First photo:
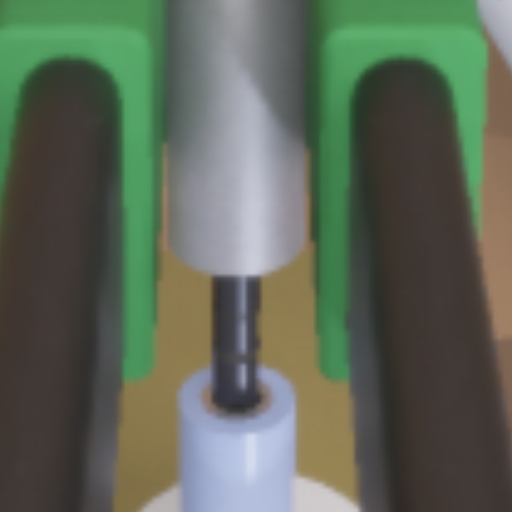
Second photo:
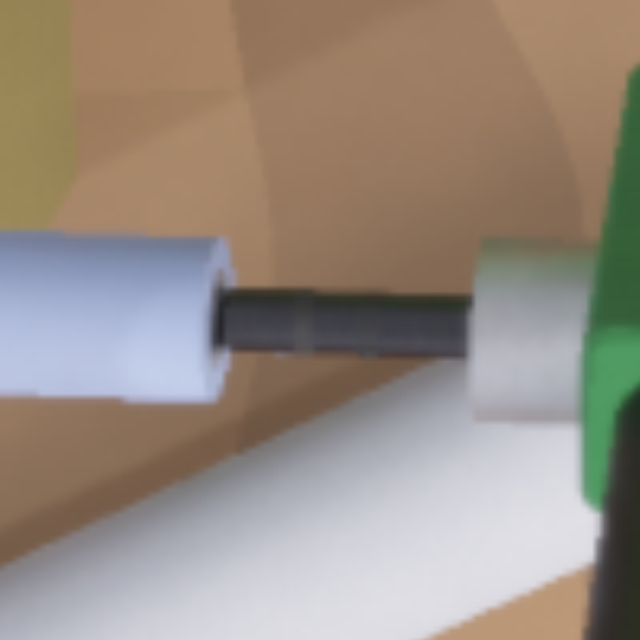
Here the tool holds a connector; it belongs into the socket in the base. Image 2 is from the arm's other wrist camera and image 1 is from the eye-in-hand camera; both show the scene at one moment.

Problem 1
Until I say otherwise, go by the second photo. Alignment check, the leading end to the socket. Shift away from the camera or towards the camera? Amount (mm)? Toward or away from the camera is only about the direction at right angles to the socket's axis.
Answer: 0 mm

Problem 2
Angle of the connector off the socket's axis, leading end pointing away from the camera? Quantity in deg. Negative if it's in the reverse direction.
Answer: 0

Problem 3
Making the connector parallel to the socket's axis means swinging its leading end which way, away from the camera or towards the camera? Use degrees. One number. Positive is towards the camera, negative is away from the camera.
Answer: 0

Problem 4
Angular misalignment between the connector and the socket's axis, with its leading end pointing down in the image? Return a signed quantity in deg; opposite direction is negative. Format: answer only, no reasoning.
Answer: 0
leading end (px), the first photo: [236, 396]
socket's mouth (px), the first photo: [236, 397]
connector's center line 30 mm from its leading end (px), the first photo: [236, 43]
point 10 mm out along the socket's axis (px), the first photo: [236, 285]
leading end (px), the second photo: [220, 318]
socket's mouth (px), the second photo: [217, 319]
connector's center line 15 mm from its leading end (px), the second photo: [498, 329]
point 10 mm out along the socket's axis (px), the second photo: [403, 326]
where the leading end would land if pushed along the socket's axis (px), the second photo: [217, 318]
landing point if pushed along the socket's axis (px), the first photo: [236, 397]
